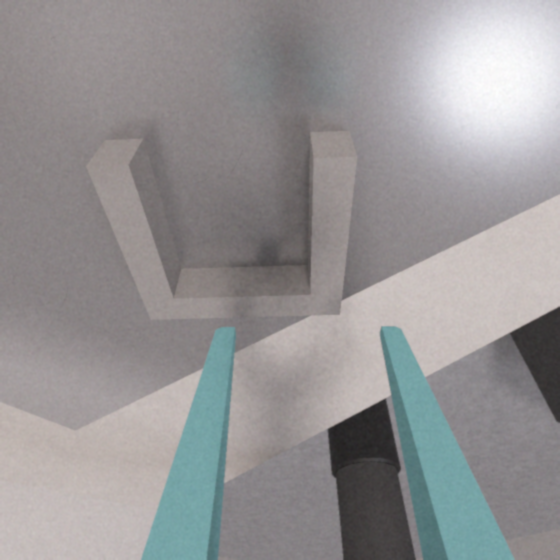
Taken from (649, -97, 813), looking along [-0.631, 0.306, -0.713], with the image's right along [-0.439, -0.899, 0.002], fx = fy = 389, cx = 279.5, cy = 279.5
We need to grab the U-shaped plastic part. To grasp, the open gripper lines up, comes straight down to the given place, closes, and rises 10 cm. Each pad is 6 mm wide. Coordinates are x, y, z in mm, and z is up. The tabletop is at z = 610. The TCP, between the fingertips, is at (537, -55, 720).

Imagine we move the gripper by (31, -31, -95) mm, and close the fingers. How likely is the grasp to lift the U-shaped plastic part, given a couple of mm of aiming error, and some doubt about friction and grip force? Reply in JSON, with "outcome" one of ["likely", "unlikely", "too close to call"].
{"outcome": "unlikely"}

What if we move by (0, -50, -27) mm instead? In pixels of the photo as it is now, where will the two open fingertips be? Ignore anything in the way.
(349, 241) and (490, 240)

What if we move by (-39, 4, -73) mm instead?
(273, 270) and (369, 269)
